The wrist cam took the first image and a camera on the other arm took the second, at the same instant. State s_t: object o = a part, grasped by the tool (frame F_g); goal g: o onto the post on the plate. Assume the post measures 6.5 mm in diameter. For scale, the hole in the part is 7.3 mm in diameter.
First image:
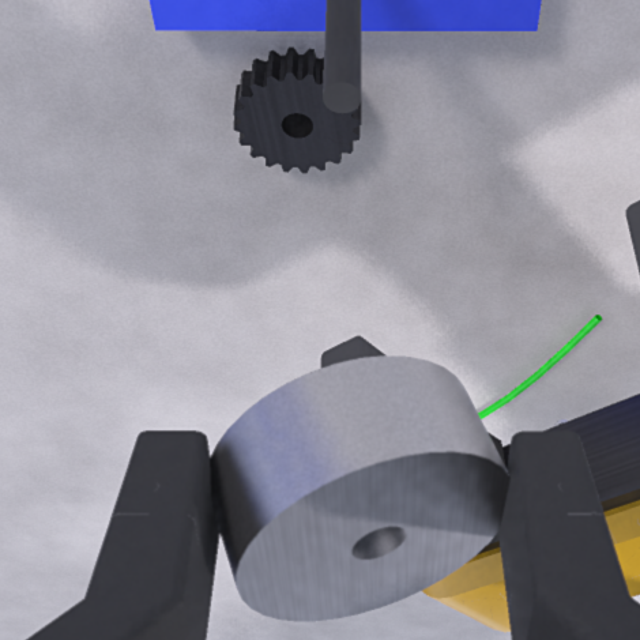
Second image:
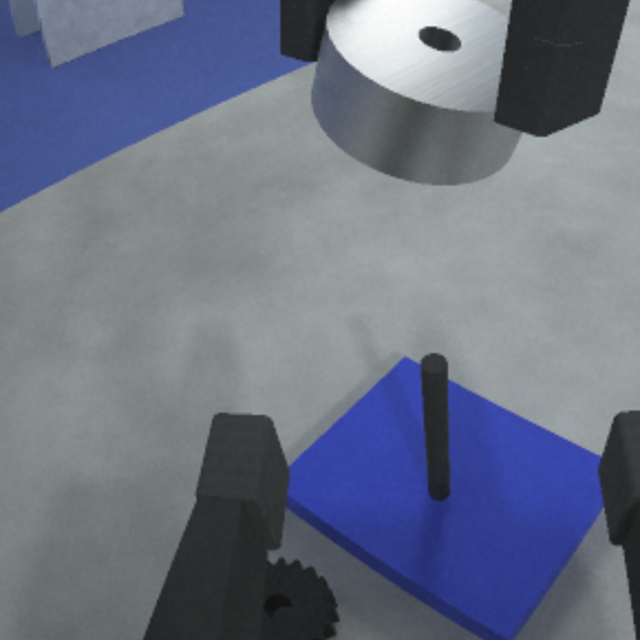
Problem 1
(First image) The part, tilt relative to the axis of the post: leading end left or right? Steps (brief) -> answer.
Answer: Leading end at [340, 448]
10 mm back along its center line: [365, 508]
If it were straight, that would be at [339, 514]
The difference has a component of 25.3 px right
At about 7.77 px/mm, that's 25.3 / 7.77 = 3.3 mm
Its tail end leans asin(3.3 / 10) = 19° that way, so its leading end points left
So: left
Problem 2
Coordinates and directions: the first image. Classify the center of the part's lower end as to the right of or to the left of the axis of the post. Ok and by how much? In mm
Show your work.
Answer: Leading end at [340, 448], post at [342, 98]
Gap along the axis ≈ 67.4 mm
Pushed straight on, it lands at [346, 114]
Its miss has a component of 4.3 px right
Scale that way ≈ 5.9 px/mm
Offset = 4.3 / 5.9 = 0.7 mm
So: right, 0.7 mm
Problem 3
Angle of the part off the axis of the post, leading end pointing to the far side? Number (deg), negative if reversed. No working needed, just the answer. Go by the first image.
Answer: 3
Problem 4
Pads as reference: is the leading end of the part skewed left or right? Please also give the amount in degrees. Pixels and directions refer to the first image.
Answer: left, 19°
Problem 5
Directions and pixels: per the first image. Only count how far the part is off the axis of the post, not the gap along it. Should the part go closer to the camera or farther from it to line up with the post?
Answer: Closer
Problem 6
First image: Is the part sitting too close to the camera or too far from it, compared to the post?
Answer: Too far
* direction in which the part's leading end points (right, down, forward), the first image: [-0.34, -0.75, 0.56]
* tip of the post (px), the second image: [433, 363]
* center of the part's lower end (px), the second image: [415, 111]
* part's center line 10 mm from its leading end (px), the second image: [430, 65]
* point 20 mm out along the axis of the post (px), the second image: [431, 301]
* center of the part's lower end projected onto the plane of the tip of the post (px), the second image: [426, 373]
